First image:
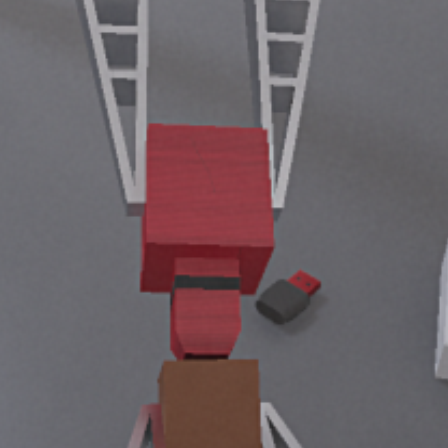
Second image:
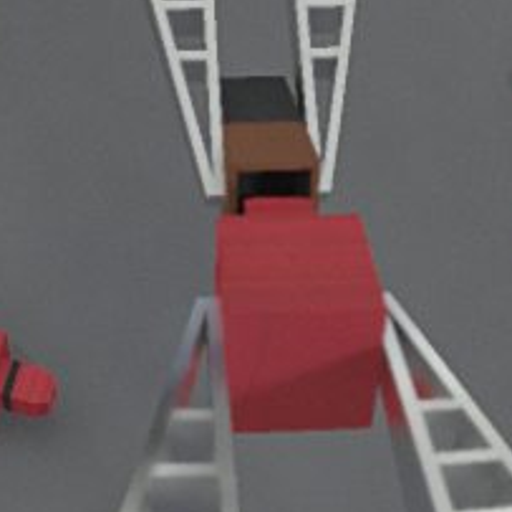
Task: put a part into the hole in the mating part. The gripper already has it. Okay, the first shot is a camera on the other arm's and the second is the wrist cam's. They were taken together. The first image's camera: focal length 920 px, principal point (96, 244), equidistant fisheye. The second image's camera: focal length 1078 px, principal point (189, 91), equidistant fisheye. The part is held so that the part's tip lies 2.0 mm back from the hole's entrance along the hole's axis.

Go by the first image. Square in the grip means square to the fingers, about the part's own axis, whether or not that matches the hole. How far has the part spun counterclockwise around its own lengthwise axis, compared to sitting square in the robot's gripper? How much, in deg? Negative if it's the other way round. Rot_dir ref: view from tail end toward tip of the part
0

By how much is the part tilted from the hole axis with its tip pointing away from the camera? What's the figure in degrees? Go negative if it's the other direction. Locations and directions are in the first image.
-6

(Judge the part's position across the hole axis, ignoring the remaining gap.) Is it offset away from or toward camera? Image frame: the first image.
Away

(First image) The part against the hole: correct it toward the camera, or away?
toward the camera
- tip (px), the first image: (204, 360)
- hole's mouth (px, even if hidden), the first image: (205, 369)
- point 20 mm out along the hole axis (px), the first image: (202, 264)
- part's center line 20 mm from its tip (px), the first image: (203, 260)
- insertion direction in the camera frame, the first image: [0.00, 0.94, -0.33]
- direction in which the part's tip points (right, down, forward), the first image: [-0.04, 0.91, -0.42]
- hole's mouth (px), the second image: (273, 204)
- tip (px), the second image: (275, 216)
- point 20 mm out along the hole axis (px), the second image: (289, 257)
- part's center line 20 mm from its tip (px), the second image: (286, 282)
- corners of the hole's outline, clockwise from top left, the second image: (237, 171), (312, 168), (309, 235), (235, 238)
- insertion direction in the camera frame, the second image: [-0.06, -0.35, 0.94]
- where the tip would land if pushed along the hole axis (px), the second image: (273, 211)
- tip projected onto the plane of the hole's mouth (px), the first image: (204, 371)

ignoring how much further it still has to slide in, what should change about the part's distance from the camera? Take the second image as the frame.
make it closer
